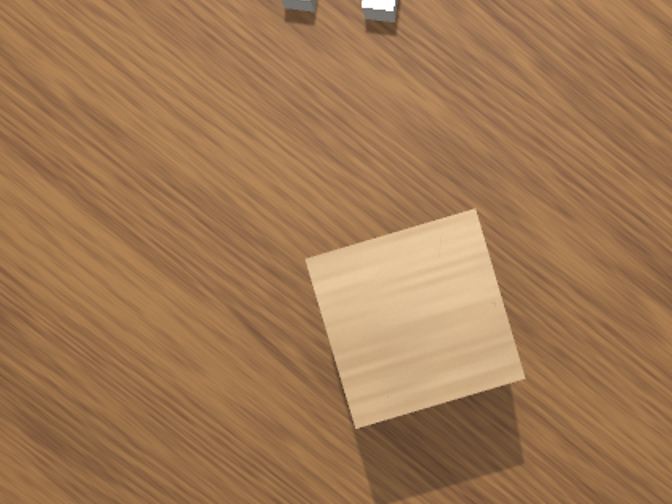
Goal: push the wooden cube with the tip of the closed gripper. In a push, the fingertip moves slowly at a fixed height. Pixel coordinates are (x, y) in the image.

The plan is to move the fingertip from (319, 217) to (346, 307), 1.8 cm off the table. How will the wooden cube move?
It slides, and turns counterclockwise by about 25° (seen from above).
